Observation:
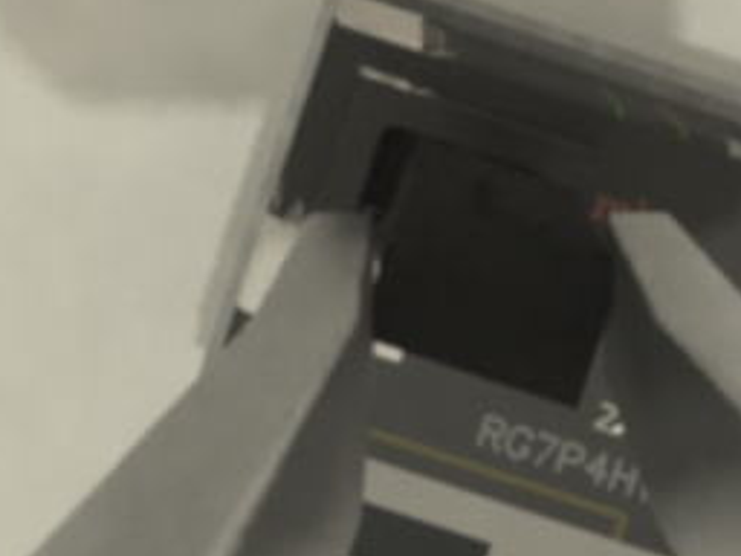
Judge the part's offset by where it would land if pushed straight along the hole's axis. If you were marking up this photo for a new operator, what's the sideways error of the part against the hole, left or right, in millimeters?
Right, 3.7 mm

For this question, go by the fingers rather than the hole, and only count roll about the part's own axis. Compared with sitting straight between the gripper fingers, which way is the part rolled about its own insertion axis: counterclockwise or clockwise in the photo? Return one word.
clockwise
